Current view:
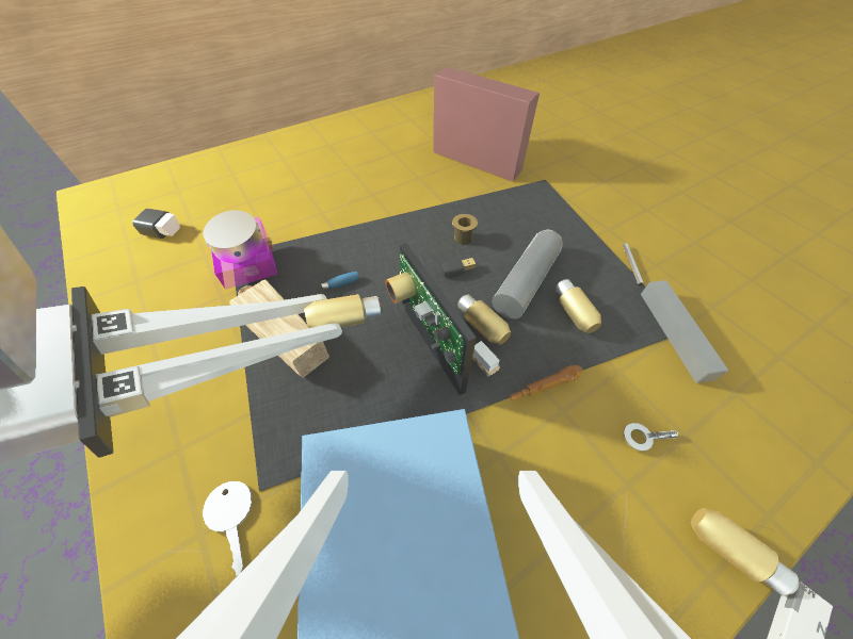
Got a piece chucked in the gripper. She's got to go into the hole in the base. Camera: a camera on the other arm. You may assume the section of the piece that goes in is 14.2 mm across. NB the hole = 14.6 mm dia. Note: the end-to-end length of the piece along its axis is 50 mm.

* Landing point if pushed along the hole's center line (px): (394, 300)
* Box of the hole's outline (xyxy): [386, 281, 395, 301]
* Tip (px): (381, 305)
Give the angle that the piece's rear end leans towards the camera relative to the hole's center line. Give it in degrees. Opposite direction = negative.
-1.5
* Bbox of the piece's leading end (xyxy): [379, 298, 382, 312]
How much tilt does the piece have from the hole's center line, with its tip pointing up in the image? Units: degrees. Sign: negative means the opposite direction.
-12.5
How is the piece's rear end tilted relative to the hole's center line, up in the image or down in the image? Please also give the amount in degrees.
Up, 12.5°
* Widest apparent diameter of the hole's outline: 21 px
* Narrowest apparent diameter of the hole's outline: 5 px
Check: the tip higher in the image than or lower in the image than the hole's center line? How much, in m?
Lower, 0.0064 m
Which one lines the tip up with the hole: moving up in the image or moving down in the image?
Up
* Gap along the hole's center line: 0.0102 m
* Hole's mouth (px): (391, 291)
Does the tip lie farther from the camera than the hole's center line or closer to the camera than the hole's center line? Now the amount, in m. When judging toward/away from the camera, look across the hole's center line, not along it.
Unclear from this view: probably between 0.0090 m closer and 0.0050 m farther. A closer look or another angle would help.
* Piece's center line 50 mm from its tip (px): (306, 318)
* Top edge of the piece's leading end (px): (379, 298)
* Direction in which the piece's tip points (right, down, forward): [0.94, -0.19, 0.28]
